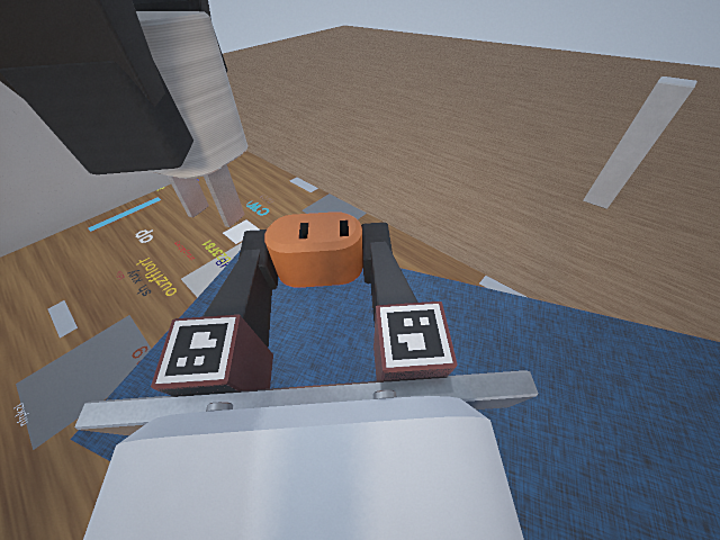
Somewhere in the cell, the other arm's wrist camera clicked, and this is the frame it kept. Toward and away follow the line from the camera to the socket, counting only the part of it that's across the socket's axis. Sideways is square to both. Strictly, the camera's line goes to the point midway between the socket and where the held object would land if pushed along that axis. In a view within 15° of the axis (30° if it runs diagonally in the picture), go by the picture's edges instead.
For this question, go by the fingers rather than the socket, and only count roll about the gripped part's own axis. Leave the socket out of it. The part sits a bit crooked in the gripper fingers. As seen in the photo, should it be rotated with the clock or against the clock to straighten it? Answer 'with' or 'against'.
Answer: against

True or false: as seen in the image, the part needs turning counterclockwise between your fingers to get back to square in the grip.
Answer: True

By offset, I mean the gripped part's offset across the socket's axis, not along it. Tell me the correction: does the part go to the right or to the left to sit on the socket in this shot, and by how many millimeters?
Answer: To the right, 28.0 millimeters

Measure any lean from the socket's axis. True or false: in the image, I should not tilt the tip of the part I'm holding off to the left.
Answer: True

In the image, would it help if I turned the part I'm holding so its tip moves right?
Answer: Yes

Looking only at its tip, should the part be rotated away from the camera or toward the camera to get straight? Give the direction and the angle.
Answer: Away from the camera, 4.0°

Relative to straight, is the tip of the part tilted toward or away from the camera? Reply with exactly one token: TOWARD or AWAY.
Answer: TOWARD

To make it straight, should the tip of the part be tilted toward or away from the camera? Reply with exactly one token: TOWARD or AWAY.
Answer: AWAY

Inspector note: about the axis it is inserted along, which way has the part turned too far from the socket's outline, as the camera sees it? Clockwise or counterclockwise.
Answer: clockwise

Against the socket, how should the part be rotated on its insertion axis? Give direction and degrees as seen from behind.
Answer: Anticlockwise 25.5°

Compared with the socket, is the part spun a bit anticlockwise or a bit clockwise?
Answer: clockwise
